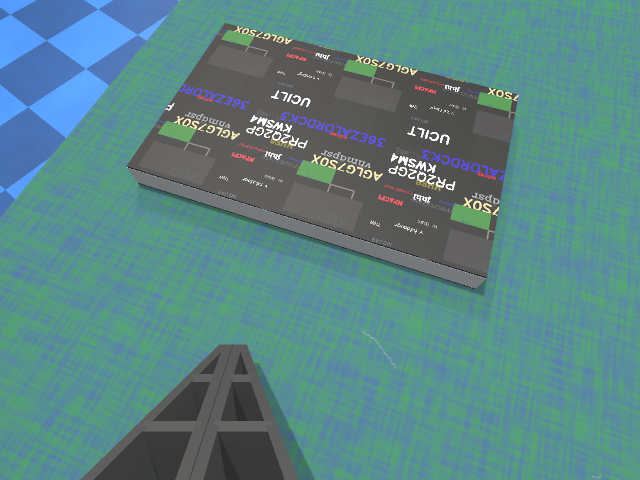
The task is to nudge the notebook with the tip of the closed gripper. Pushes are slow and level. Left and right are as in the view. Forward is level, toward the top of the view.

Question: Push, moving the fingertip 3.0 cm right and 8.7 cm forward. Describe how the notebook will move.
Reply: It slides along with almost no turn.

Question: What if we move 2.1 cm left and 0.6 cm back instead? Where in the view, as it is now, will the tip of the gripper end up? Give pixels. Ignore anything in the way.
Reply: [168, 380]
